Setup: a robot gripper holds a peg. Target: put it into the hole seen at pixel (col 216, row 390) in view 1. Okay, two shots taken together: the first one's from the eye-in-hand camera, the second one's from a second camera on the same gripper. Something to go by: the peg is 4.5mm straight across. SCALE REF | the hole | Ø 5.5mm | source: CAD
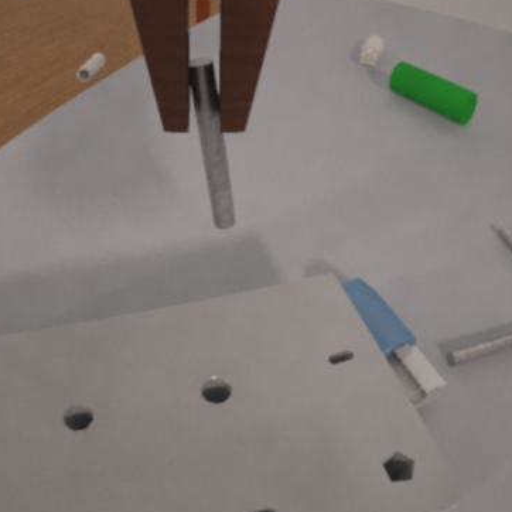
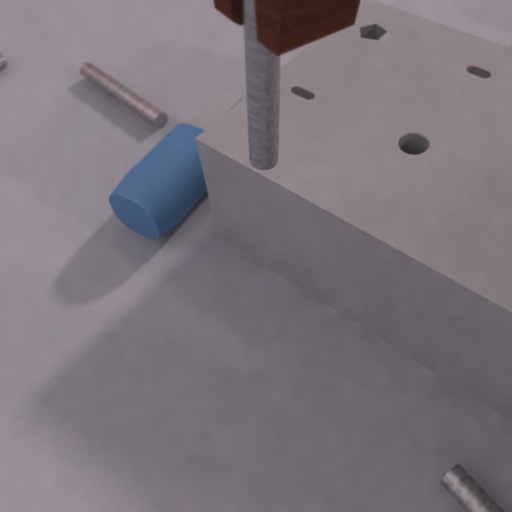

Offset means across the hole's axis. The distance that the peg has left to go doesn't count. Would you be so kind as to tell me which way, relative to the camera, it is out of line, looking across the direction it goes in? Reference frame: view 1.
Away from the camera
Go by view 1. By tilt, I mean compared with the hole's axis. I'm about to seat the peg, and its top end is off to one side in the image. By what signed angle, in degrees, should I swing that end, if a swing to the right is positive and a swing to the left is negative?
8°
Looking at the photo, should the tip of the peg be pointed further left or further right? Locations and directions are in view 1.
It should be pointed further left.
